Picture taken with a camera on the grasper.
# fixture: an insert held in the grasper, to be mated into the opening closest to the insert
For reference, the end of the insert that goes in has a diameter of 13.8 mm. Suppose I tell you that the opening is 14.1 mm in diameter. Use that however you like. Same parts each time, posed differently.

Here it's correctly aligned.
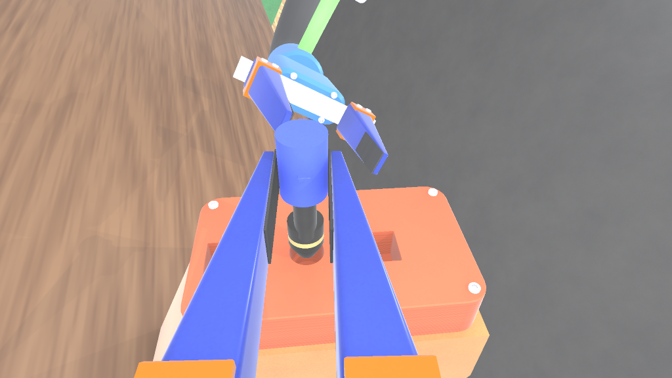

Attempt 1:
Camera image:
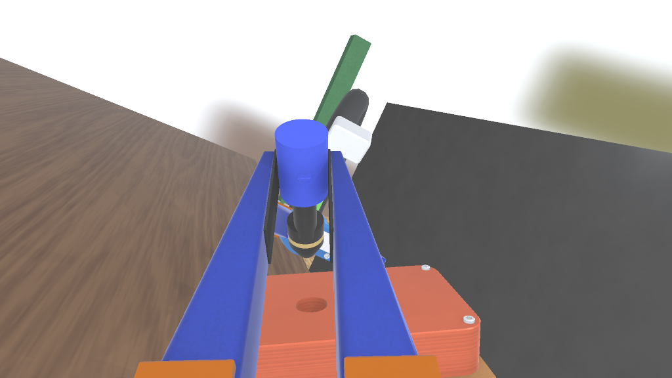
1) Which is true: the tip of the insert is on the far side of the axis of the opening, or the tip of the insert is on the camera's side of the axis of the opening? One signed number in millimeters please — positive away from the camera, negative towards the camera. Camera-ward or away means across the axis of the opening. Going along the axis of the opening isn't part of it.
-9
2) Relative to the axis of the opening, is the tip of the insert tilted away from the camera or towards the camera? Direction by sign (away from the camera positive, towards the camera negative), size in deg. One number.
29
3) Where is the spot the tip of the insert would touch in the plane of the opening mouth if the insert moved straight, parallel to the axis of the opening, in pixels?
[309, 314]
